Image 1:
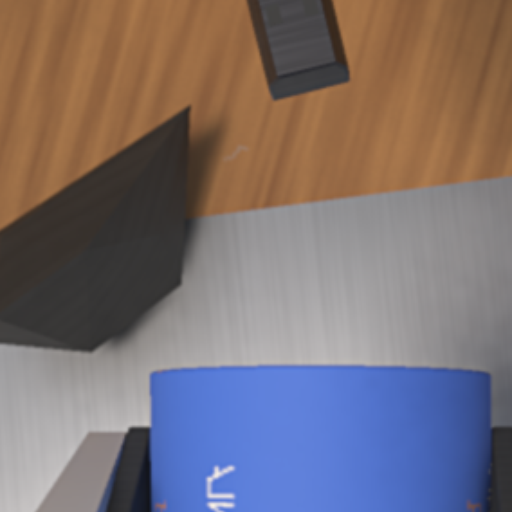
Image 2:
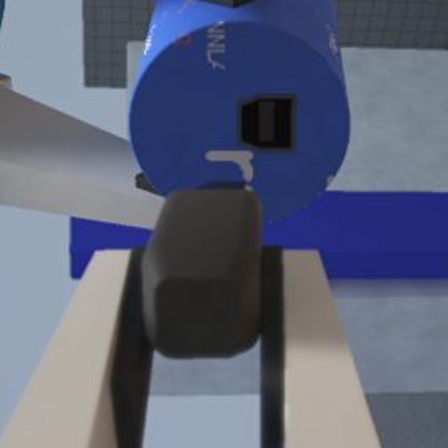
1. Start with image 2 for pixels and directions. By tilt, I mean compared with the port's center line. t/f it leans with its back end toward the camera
true
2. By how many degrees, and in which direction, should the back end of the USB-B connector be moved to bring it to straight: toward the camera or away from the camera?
14°, away from the camera
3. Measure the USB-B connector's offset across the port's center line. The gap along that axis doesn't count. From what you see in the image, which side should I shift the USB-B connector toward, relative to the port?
The right
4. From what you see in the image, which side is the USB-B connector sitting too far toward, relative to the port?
The left
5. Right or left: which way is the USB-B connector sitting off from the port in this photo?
left
